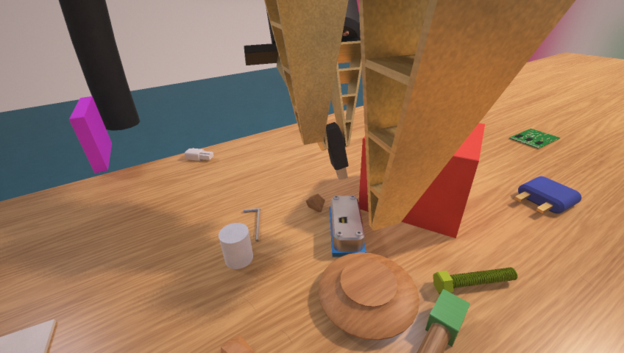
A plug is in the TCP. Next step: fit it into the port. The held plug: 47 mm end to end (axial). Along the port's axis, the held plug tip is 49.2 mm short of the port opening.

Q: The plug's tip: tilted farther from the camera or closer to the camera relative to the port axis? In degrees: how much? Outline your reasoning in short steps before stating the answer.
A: If it were straight, the plug would be seen about 57° from end-on
It's seen about 56° from end-on
Its tail end leans 57 - 56 = 1° closer to the camera, so its tip points farther from the camera
So: 1° farther
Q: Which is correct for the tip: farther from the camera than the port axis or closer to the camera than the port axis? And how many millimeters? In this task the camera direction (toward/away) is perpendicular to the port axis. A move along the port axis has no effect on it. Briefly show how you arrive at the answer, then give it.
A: Tip at [342, 177], port at [343, 220]
Gap along the axis ≈ 49.2 mm
Pushed straight in, it lands at [341, 222]
Its miss has a component of 2.1 px closer to the camera
Scale that way ≈ 0.72 px/mm
Offset = 2.1 / 0.72 = 2.9 mm
So: 2.9 mm closer
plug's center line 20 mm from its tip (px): [337, 156]
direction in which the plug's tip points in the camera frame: [0.23, 0.83, 0.51]
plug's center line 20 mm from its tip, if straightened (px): [342, 155]
